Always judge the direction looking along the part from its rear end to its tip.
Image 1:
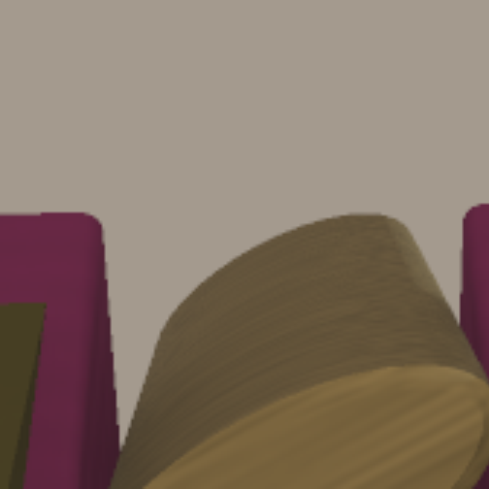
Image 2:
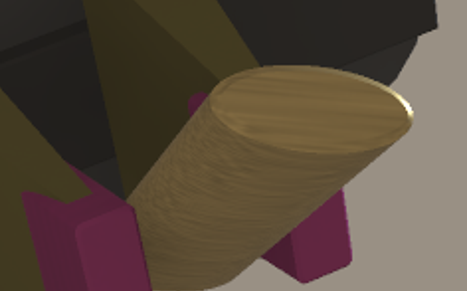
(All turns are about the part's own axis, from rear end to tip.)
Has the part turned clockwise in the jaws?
No

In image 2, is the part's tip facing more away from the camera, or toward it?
Toward
